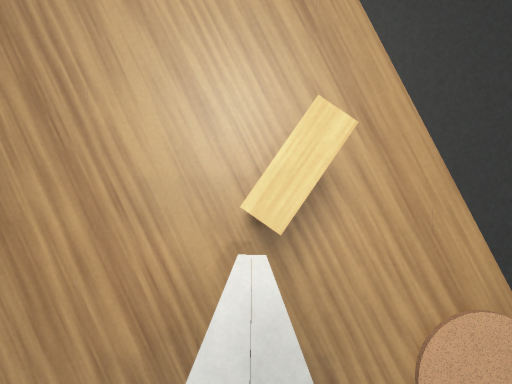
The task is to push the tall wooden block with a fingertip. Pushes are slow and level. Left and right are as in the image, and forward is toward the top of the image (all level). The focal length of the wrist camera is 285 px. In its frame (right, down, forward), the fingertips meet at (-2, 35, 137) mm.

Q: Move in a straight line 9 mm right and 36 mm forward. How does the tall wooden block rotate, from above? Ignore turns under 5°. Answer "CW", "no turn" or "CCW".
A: CW

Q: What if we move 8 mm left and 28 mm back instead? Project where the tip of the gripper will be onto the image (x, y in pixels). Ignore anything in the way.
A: (235, 326)

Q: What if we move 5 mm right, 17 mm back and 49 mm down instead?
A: (260, 277)

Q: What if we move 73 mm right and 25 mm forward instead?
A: (400, 213)

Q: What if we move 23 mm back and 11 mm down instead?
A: (251, 305)
